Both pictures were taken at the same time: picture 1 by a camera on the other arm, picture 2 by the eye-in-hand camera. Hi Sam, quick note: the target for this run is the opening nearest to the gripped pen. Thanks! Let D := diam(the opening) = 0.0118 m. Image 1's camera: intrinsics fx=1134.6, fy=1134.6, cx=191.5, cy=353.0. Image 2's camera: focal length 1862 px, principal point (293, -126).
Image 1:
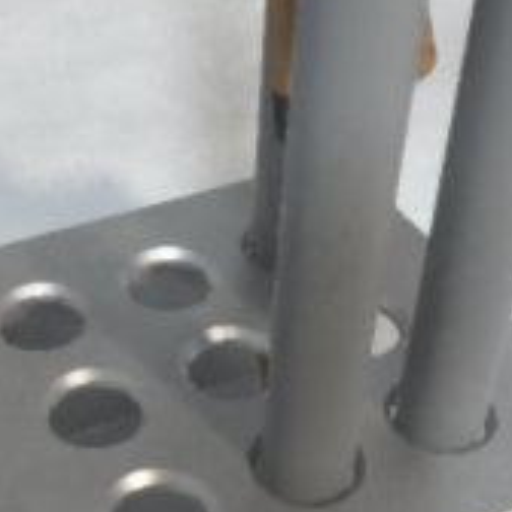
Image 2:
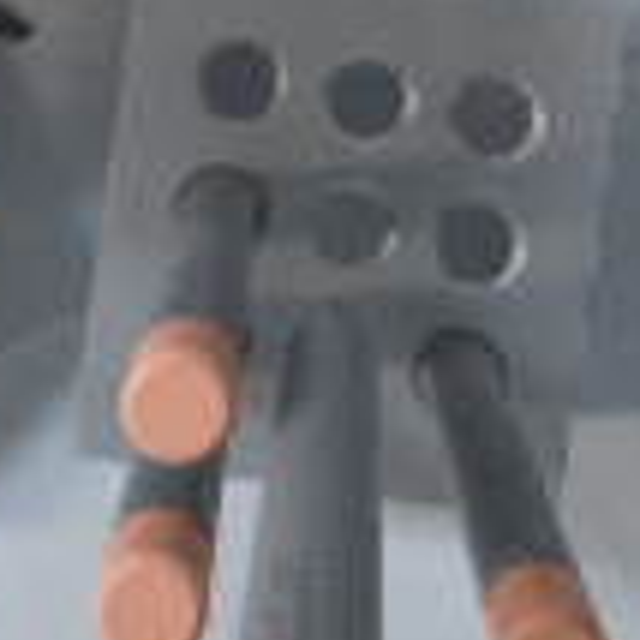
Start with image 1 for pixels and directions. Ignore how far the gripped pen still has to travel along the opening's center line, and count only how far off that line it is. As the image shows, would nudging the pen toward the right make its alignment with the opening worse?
Yes

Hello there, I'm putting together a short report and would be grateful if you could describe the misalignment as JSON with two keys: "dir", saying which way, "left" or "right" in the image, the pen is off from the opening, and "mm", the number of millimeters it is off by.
{"dir": "right", "mm": 4}
